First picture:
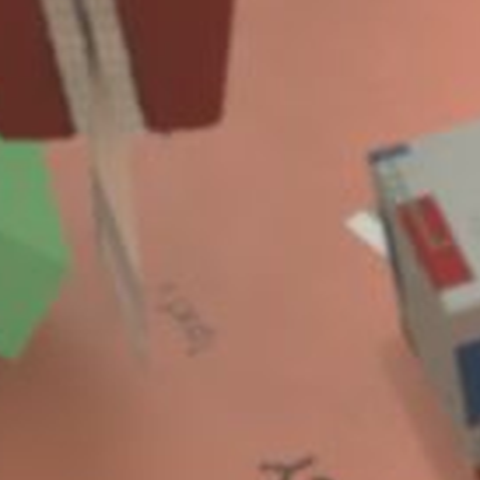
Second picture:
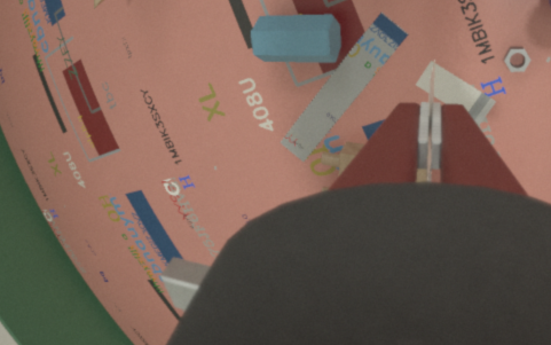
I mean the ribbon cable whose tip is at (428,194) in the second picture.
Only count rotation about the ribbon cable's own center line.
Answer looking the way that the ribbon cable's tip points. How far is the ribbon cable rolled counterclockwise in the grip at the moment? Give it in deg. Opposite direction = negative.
-4
